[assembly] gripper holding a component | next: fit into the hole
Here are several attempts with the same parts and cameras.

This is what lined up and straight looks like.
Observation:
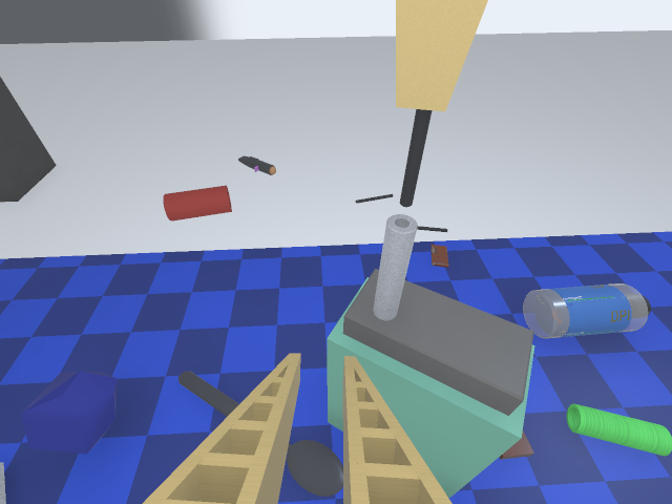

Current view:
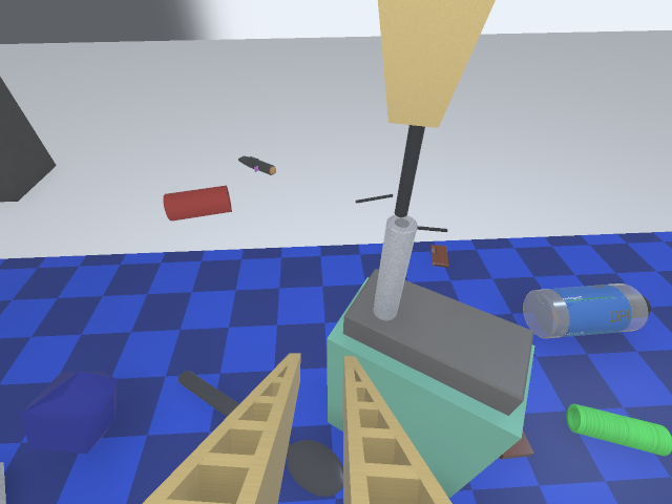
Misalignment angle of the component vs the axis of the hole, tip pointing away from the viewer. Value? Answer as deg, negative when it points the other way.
0.0
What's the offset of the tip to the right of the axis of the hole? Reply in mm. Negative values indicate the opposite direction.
-1.0
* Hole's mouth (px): (402, 222)
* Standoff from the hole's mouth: 7.2 mm

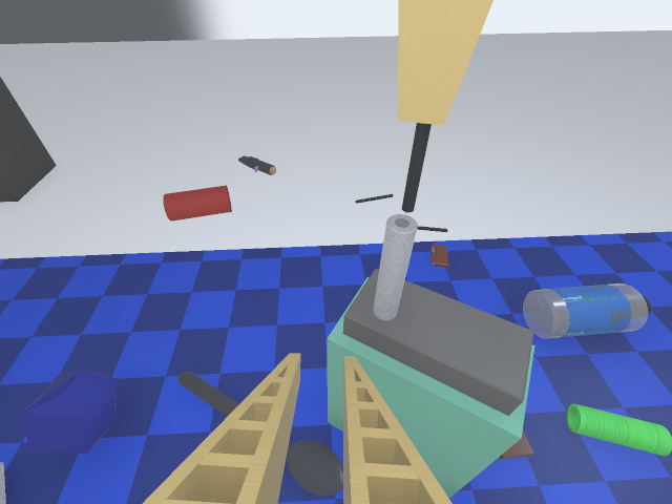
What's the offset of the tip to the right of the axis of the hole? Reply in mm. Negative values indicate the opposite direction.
1.0
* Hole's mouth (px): (402, 222)
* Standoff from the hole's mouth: 3.0 mm

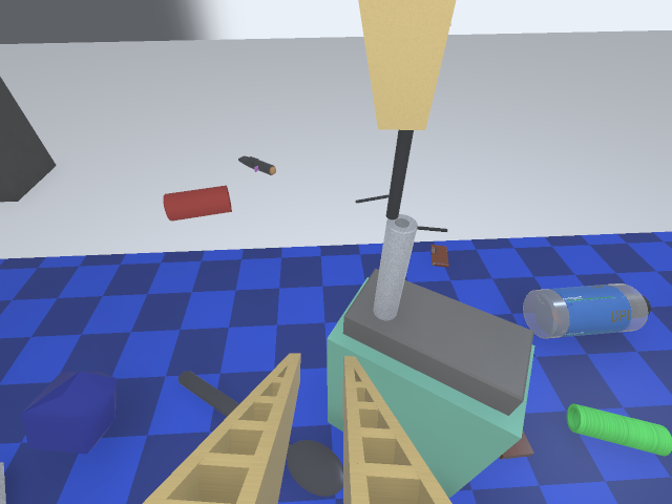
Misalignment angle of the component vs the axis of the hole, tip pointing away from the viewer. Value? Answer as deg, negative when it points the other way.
0.2
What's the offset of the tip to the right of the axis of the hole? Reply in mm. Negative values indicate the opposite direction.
-3.8
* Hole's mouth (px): (402, 222)
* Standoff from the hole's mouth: 2.9 mm

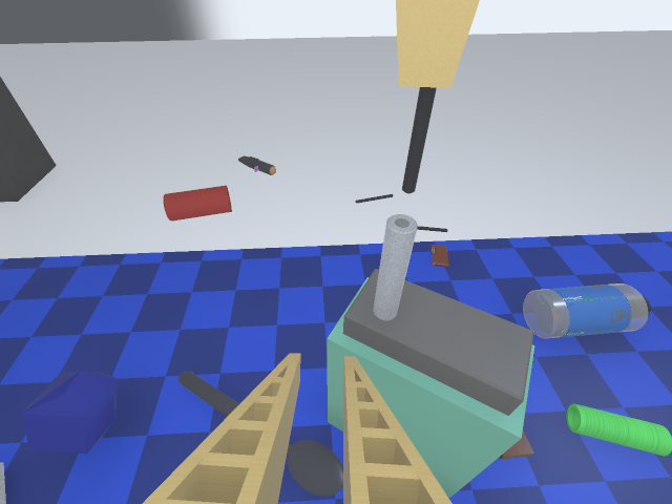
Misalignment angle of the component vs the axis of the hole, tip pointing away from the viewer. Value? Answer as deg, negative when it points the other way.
0.0
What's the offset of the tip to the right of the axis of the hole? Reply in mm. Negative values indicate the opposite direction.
-0.1
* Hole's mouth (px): (402, 222)
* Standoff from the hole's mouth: 13.3 mm

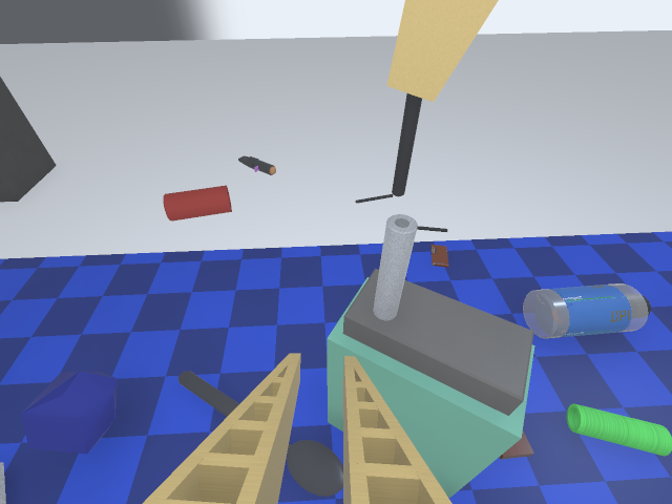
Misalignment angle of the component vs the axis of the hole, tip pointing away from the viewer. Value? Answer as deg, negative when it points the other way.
0.0
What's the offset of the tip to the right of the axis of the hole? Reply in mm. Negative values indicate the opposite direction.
-3.2
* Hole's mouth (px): (402, 222)
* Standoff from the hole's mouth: 11.6 mm

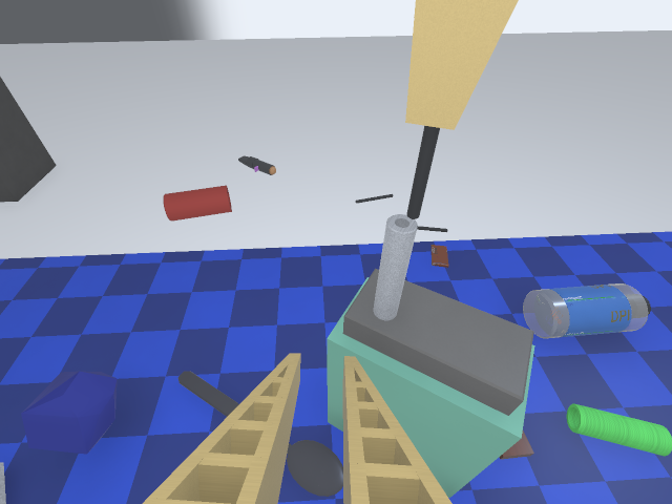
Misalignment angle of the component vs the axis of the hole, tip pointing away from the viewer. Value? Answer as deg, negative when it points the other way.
0.0
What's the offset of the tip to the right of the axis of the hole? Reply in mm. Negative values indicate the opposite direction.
3.1
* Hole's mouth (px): (402, 222)
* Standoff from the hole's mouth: 4.5 mm
